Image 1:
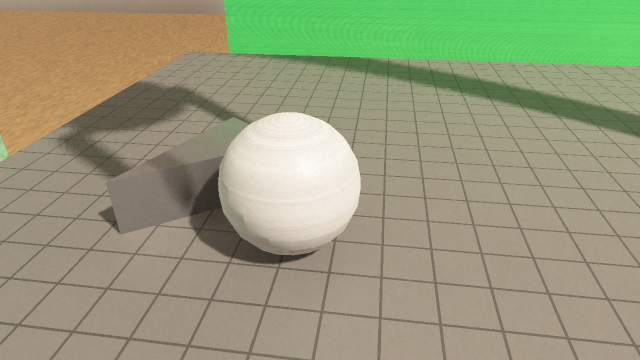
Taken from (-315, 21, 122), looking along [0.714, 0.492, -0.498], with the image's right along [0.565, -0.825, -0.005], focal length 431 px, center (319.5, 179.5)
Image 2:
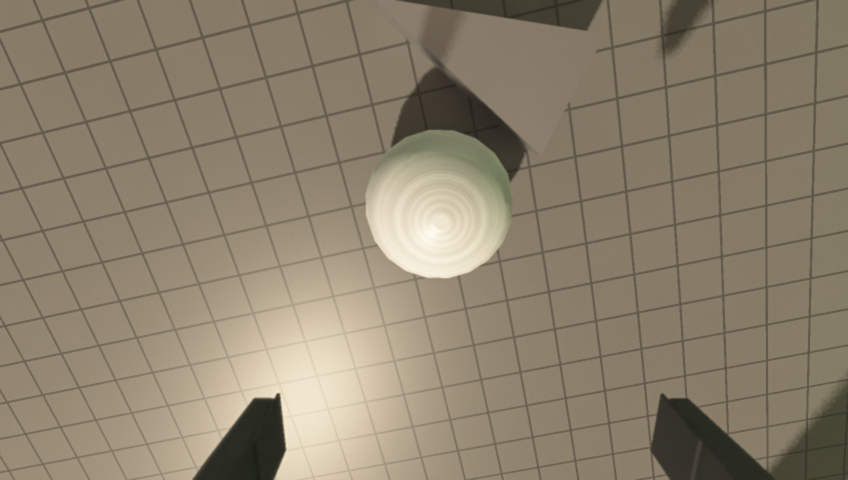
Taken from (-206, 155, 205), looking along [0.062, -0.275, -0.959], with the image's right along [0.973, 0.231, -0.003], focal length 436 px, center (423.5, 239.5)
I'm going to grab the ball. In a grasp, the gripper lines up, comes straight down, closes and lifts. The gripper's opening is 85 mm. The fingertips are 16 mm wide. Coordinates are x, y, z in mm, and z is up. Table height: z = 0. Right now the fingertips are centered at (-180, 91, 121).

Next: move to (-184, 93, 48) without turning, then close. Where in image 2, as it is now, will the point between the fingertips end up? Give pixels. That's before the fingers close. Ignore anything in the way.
(442, 288)

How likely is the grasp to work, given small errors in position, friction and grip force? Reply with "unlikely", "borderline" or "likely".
unlikely

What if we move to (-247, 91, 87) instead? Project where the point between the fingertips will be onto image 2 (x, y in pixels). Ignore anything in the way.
(237, 297)

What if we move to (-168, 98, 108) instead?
(517, 375)

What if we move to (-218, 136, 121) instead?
(339, 198)

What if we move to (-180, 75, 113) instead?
(451, 452)
